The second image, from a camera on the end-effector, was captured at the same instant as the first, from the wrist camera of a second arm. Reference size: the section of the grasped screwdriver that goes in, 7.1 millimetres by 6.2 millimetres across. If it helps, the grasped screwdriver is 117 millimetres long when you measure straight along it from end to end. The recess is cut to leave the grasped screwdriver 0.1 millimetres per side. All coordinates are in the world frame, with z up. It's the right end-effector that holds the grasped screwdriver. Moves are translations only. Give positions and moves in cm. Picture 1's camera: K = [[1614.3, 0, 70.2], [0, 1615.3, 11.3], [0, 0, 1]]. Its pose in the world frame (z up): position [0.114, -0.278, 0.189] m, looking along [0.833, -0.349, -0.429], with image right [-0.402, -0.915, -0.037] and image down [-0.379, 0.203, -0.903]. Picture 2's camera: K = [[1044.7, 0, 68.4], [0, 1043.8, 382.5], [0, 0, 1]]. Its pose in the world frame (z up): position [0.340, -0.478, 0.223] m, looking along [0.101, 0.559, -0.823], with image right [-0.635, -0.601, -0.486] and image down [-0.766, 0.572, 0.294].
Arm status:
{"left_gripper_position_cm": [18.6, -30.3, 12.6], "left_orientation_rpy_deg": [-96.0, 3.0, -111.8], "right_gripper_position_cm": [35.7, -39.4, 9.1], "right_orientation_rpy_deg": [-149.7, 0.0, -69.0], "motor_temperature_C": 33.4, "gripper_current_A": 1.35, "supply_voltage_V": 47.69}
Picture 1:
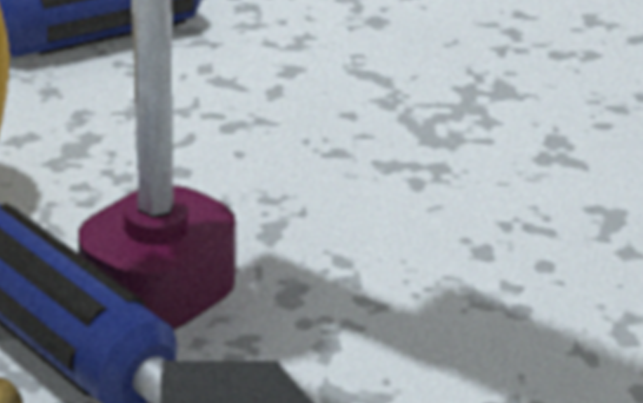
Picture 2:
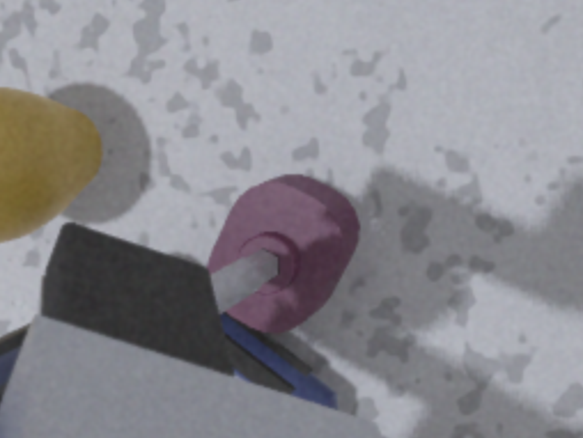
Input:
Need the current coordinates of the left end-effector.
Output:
[18.6, -30.3, 12.6]
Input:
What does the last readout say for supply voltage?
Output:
47.69 V
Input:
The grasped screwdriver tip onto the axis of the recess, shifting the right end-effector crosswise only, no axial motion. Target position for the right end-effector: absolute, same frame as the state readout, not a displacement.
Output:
[35.7, -39.4, 9.1]
